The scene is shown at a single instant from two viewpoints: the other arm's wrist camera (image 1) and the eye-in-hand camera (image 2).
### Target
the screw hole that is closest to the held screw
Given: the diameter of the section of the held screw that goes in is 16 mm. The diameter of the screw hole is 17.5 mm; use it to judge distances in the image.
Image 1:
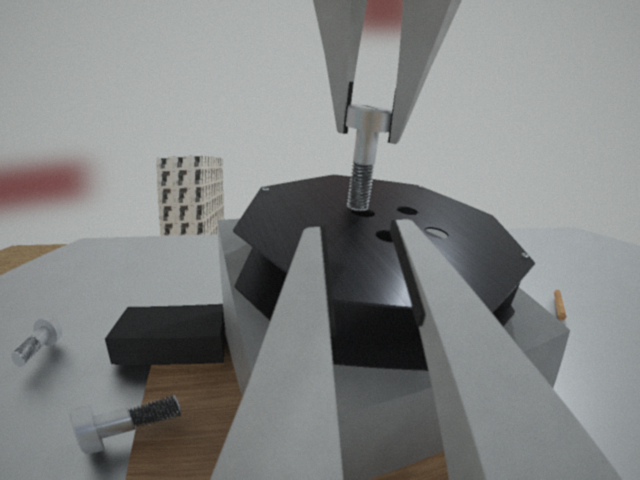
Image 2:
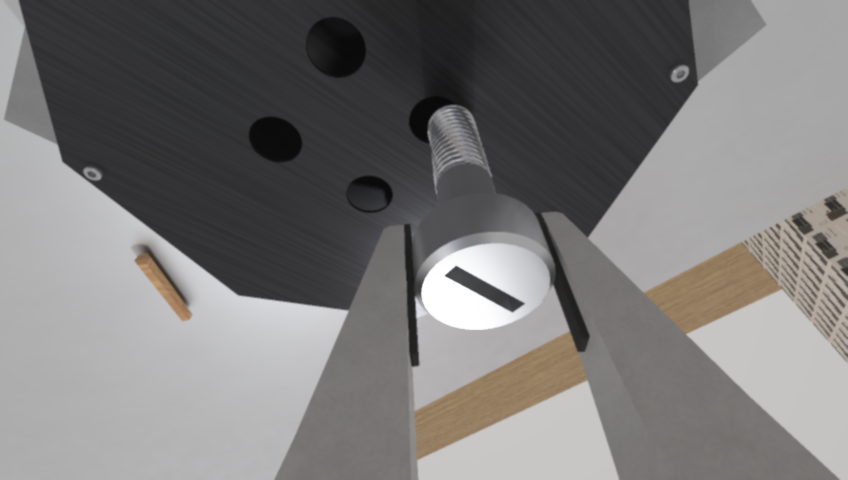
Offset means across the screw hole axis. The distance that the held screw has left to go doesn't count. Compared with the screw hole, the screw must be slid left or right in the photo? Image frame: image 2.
Left
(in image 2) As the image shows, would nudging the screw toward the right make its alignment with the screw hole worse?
Yes
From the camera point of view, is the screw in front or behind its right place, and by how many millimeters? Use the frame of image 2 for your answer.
Behind, 1.8 mm
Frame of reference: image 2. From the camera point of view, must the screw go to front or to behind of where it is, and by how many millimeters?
To front, 1.8 mm
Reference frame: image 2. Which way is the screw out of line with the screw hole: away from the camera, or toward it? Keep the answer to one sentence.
It is out of line away from the camera.
